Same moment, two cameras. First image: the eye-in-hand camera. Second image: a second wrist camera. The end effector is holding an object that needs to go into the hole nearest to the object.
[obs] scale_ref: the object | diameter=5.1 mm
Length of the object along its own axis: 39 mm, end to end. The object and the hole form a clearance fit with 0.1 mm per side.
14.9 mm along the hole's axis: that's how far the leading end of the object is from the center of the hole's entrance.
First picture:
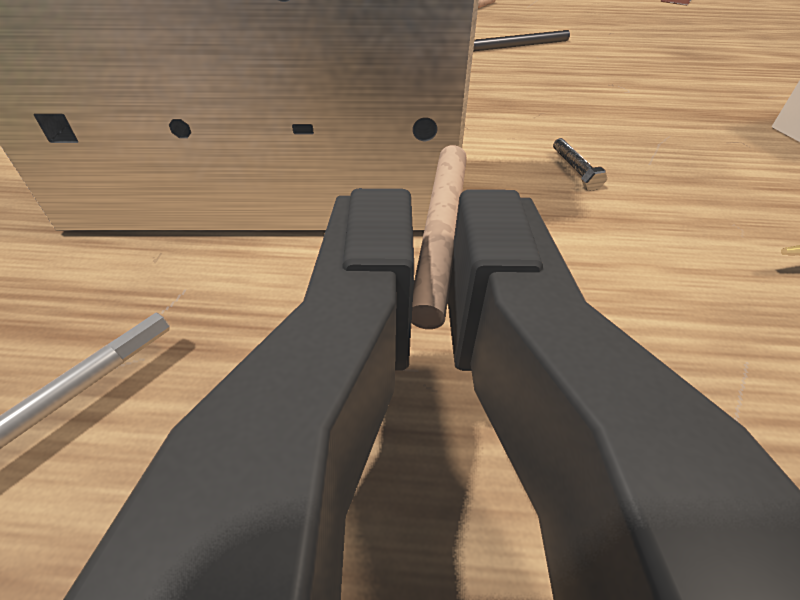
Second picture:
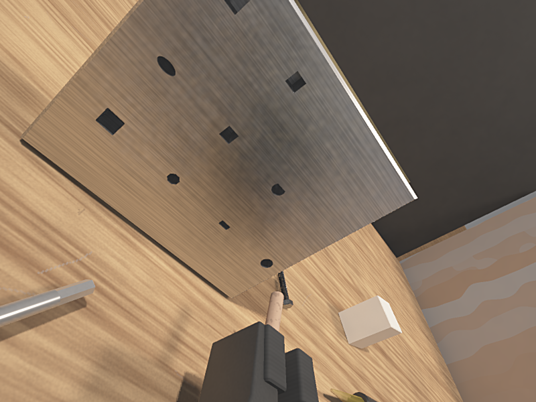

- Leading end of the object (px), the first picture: (453, 157)
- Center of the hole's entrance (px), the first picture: (424, 129)
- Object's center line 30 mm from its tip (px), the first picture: (434, 269)
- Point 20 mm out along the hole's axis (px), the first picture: (430, 180)
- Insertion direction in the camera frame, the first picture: [-0.01, -0.72, 0.69]
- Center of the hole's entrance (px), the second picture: (266, 263)
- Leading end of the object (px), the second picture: (277, 296)
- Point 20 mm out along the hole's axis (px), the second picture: (266, 303)
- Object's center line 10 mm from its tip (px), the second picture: (273, 316)
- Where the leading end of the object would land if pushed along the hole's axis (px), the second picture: (276, 267)
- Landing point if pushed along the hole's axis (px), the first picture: (446, 121)
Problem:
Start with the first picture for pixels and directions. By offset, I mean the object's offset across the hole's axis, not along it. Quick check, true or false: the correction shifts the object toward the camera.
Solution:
False
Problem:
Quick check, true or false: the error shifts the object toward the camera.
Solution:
True
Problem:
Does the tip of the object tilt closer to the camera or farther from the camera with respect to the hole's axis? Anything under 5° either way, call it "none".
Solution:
none
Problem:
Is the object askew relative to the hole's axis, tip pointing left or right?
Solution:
Right
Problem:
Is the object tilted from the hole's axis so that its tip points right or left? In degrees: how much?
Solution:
Right, 10°
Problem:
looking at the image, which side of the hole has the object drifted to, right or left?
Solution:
right
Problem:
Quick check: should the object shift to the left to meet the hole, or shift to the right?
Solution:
It should shift to the left.
